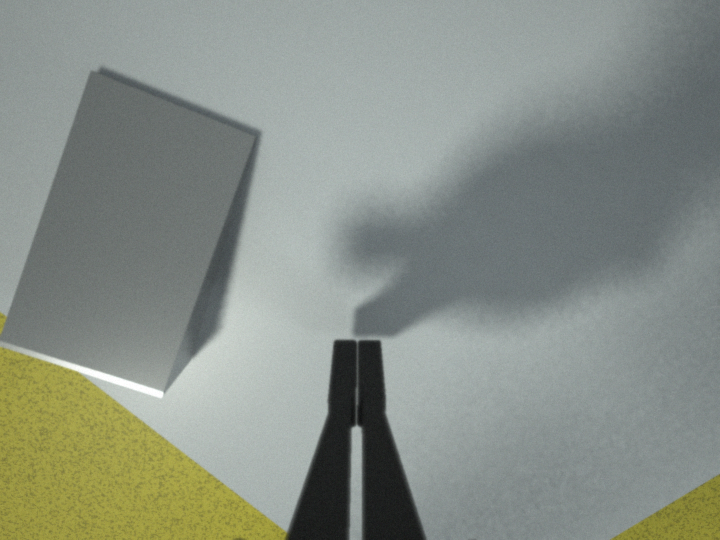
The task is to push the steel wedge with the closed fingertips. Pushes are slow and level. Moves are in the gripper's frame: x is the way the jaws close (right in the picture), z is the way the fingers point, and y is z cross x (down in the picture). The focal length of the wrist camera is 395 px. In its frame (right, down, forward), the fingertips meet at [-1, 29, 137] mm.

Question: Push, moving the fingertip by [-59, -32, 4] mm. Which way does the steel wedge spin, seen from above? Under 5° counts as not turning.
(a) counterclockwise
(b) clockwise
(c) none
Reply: a
